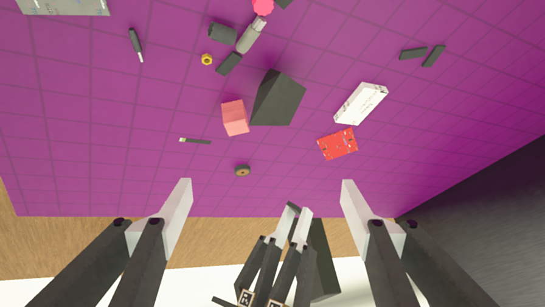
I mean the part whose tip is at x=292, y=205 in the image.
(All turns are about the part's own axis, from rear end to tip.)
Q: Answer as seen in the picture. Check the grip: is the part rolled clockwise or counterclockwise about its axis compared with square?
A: Clockwise

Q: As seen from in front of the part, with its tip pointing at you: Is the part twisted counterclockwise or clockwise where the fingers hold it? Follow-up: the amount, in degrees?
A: 20° clockwise

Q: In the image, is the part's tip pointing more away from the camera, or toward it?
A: Toward
